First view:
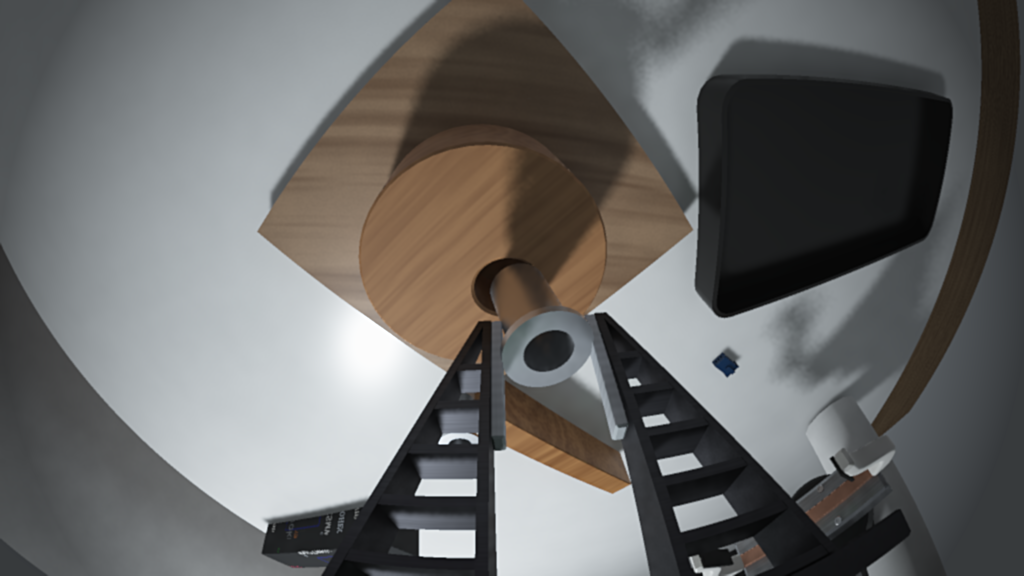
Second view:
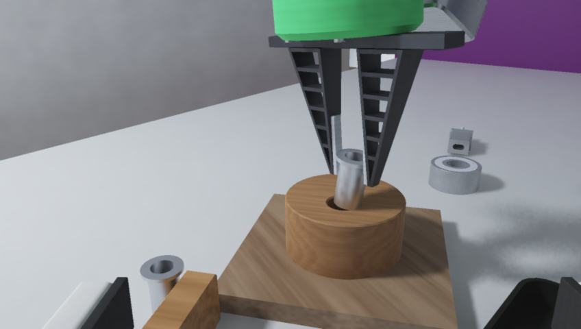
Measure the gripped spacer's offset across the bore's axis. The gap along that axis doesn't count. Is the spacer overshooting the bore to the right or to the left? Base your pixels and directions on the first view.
right

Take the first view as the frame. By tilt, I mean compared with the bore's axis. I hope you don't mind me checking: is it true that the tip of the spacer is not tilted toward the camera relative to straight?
Yes

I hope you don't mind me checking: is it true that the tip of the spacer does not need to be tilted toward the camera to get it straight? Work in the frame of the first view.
No

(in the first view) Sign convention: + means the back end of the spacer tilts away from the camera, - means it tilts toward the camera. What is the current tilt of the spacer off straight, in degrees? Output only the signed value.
-2

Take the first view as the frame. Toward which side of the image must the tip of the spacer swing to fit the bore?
Right

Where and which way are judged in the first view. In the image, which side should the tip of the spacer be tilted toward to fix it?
Right

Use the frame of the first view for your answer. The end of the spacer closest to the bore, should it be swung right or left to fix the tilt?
It should be swung right.
